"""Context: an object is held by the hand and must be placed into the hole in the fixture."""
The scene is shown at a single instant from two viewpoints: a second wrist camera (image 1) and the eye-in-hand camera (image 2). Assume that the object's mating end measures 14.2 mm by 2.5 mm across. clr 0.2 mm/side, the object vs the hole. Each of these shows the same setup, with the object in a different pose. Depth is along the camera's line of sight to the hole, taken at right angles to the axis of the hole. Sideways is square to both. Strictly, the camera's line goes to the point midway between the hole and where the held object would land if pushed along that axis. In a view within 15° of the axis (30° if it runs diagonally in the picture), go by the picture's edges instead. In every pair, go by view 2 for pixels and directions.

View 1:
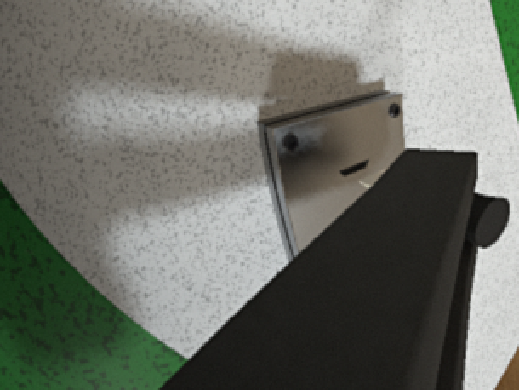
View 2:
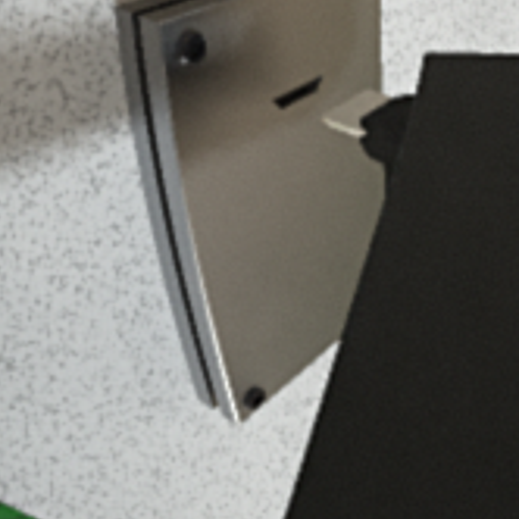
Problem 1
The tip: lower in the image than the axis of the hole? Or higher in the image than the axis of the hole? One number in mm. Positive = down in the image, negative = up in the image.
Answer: 0

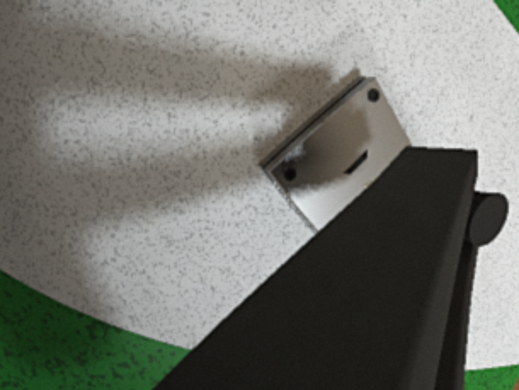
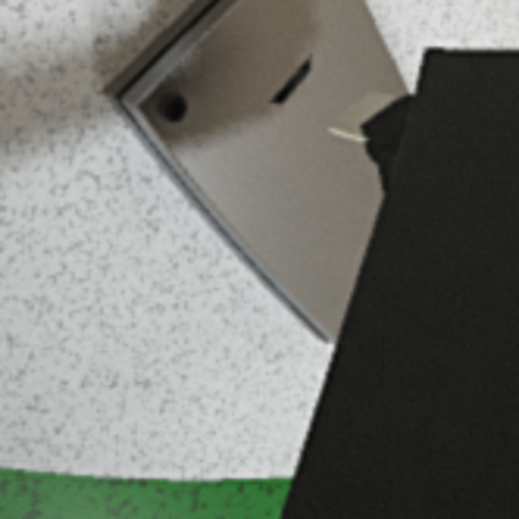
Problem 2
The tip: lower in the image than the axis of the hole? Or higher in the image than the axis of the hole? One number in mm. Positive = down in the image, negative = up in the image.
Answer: 3

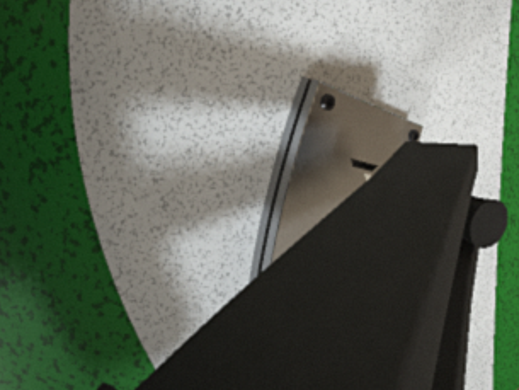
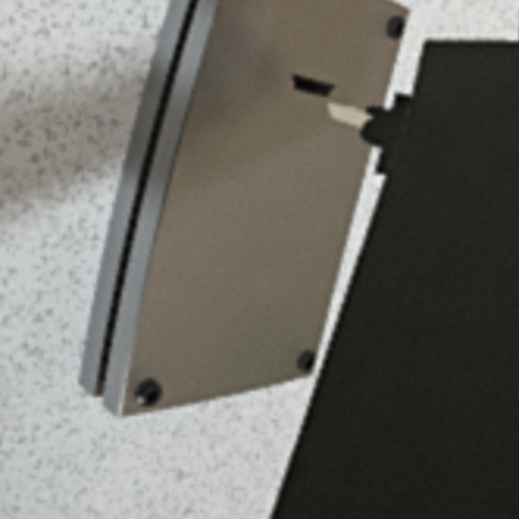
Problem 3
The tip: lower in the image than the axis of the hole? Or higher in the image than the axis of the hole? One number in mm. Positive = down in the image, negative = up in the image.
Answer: 3

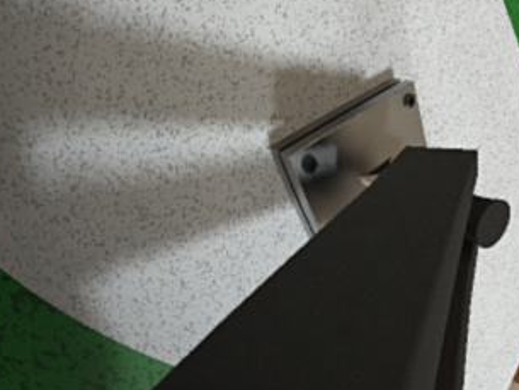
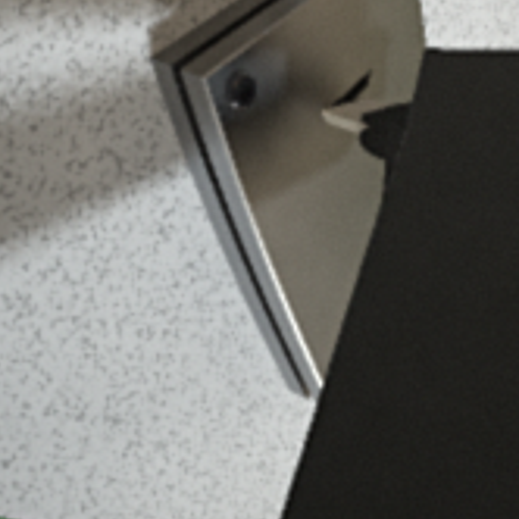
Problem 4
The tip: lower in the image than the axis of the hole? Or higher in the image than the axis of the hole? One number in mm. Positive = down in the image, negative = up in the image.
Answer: 3

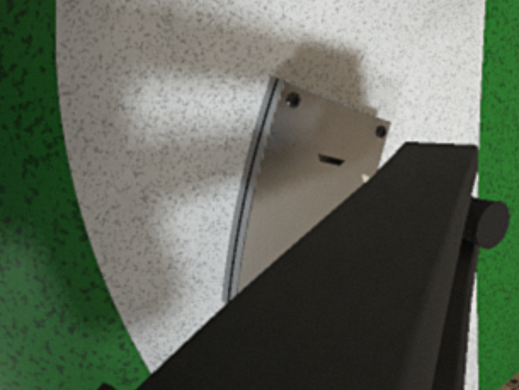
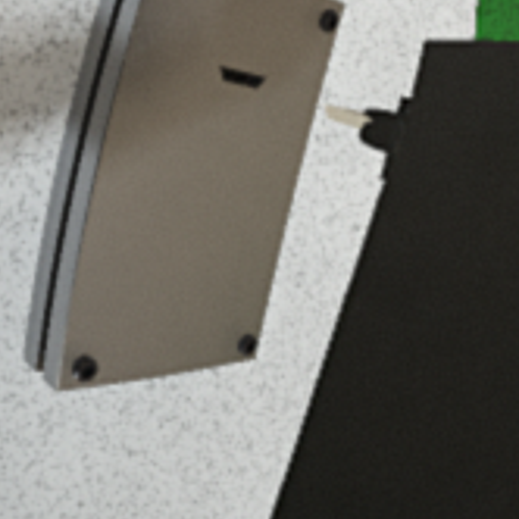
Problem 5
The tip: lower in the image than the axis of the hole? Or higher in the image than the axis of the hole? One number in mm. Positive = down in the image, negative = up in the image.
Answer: 0

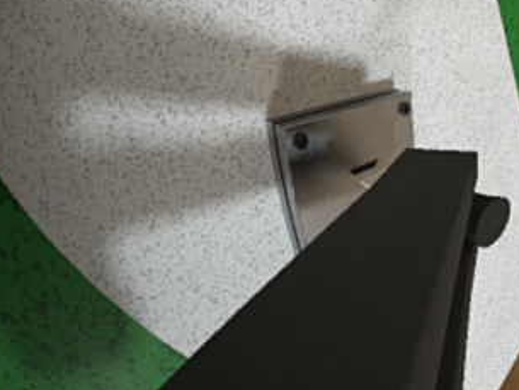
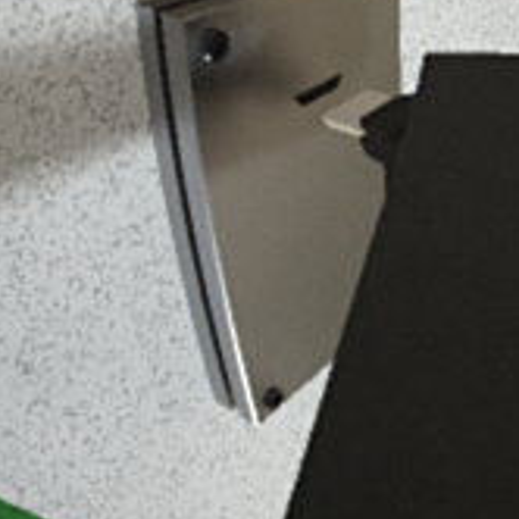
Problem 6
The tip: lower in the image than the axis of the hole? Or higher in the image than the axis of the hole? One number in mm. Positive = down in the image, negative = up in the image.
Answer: 2
